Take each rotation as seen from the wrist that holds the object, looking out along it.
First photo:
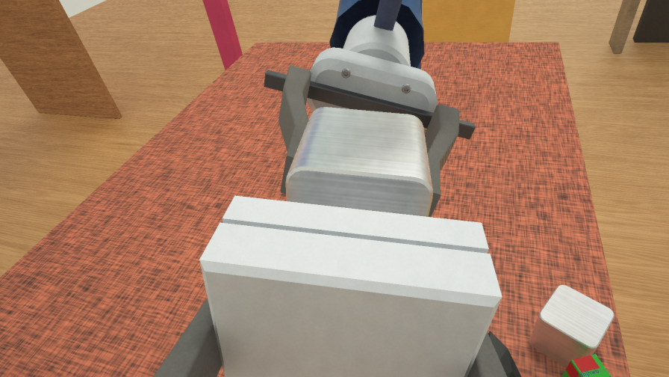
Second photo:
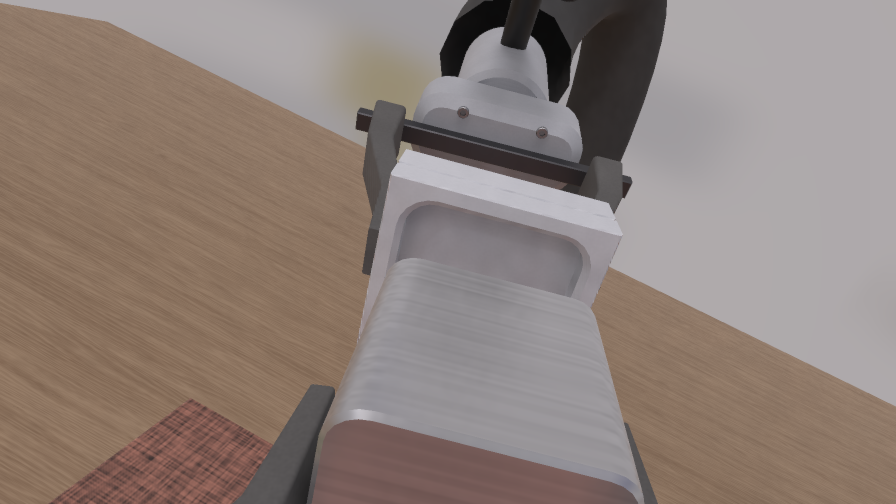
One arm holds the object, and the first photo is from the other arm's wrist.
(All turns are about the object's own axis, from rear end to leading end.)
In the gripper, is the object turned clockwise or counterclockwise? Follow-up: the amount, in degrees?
Clockwise, 10 degrees

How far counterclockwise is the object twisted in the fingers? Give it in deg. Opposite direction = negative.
-10
